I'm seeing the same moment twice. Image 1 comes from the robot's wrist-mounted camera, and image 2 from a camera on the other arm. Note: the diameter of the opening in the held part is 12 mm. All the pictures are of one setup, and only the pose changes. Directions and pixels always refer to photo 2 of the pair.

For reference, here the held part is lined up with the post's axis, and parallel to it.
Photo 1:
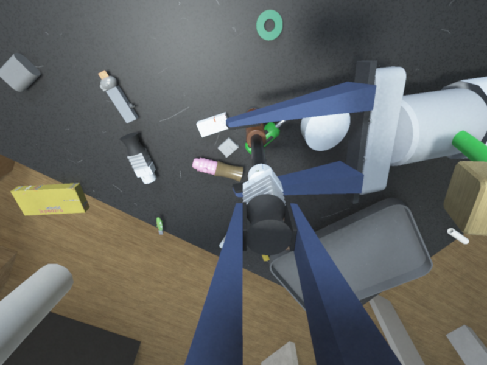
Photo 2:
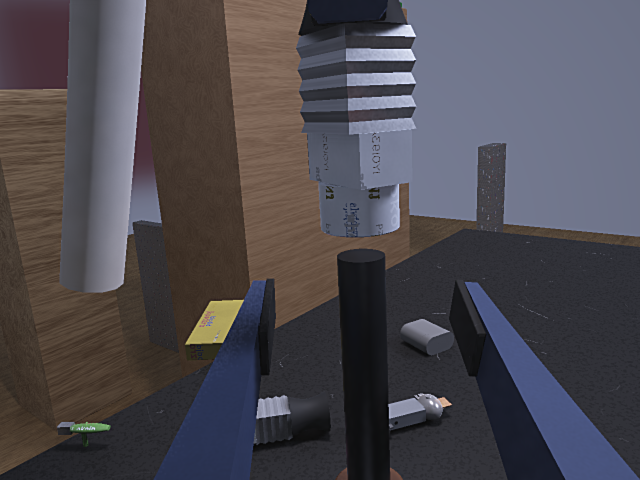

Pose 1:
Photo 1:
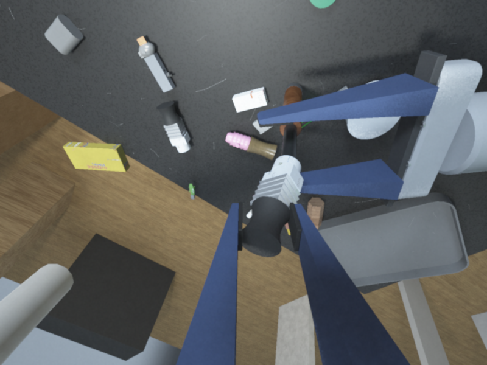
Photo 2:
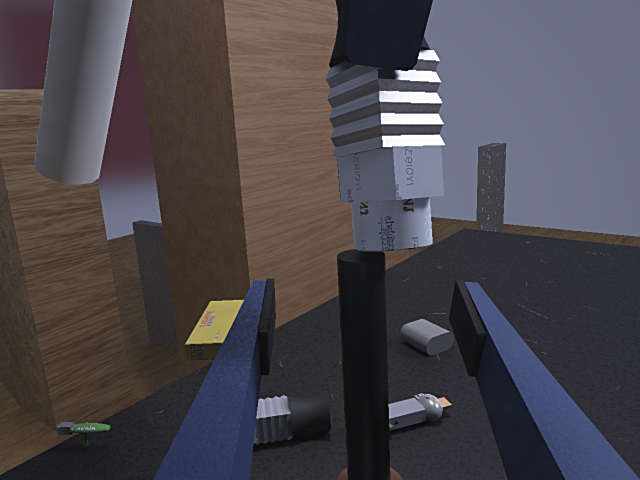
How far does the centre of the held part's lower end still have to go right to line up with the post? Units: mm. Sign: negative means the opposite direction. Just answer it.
-7.7

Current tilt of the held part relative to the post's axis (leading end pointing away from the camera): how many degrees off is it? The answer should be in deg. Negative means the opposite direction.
-10

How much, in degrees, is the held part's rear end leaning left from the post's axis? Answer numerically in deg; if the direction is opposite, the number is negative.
+3

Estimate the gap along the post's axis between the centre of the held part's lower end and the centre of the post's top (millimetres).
1.7 mm
